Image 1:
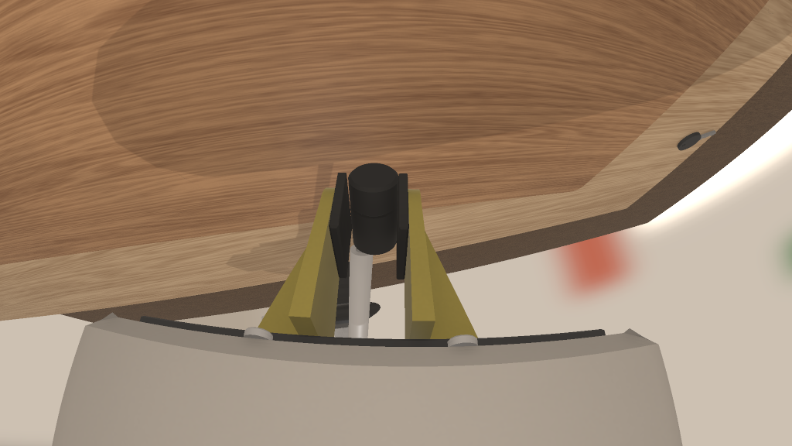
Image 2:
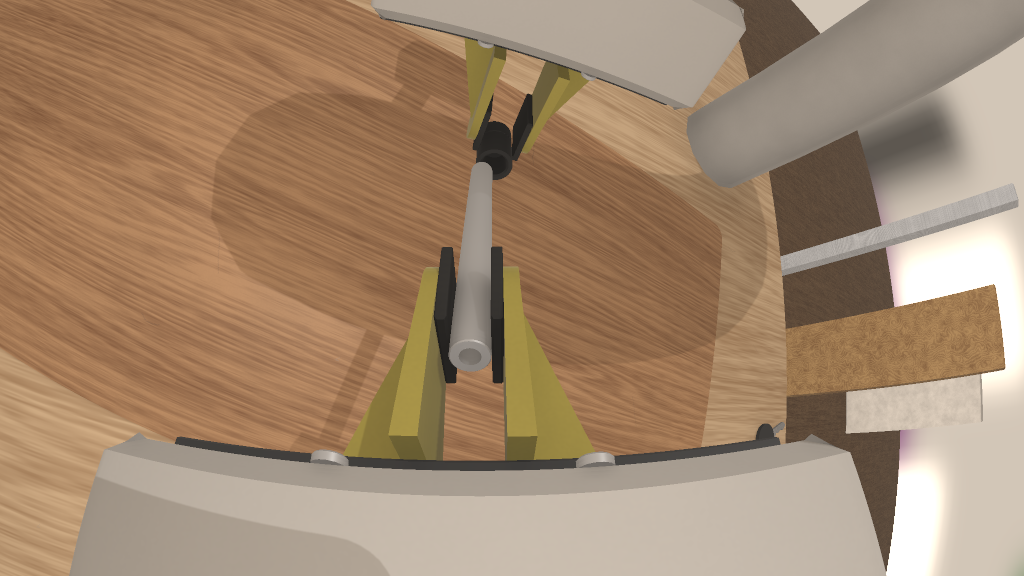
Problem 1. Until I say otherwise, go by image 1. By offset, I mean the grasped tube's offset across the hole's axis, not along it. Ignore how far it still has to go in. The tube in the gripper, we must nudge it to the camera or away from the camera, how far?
To the camera, 1.1 mm.
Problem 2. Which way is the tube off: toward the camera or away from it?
Away from the camera, 1.1 mm.
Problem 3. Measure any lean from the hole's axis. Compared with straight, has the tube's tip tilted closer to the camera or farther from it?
Farther from the camera.
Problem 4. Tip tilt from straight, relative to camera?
13° away from the camera.
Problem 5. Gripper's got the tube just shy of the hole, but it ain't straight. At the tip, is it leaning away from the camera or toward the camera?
Away
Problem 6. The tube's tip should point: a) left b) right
a
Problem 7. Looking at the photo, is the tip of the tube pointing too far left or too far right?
It's pointing too far right.
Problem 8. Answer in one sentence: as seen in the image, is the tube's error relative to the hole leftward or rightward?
Its error is leftward.
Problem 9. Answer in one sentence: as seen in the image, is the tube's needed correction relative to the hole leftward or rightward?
Its needed correction is rightward.
